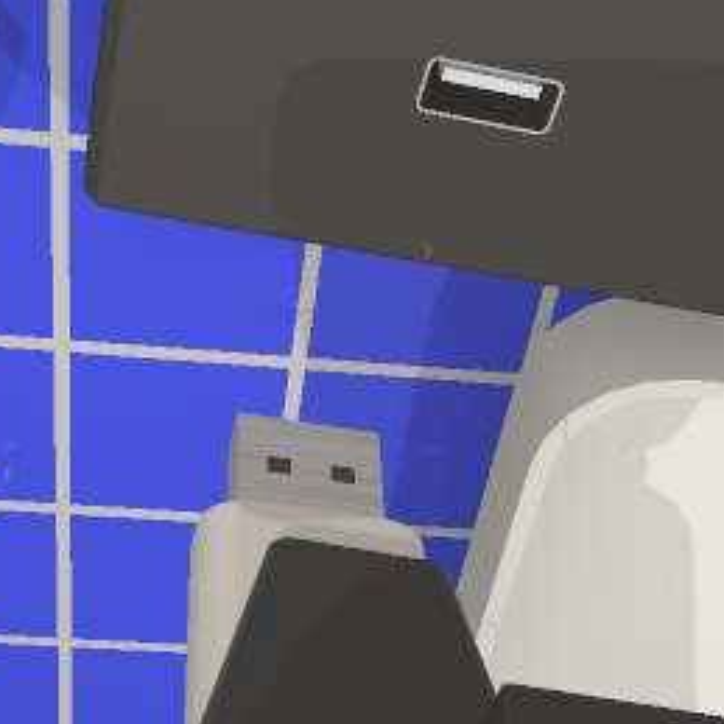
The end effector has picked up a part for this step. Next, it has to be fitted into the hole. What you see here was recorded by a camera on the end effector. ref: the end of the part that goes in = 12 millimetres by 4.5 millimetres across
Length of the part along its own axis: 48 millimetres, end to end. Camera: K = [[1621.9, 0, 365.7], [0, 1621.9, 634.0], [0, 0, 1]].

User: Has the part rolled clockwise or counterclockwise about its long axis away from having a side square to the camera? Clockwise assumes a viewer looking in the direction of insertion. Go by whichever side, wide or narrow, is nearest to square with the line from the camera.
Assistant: Clockwise

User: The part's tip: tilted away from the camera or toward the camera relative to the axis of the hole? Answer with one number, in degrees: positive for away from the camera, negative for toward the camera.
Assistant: 0.0

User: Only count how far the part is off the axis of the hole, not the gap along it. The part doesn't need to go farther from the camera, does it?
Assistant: No, it doesn't.

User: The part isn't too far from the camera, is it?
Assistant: Yes, it is.
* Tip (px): (303, 440)
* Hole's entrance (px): (489, 96)
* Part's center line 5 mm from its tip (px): (304, 483)
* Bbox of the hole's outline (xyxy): [417, 58, 562, 132]
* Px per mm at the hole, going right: 10.6
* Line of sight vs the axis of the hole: 33.2°
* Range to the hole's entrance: 16.2 cm
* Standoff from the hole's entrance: 37 mm
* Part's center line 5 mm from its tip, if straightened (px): (304, 483)
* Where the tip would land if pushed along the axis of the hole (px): (296, 174)
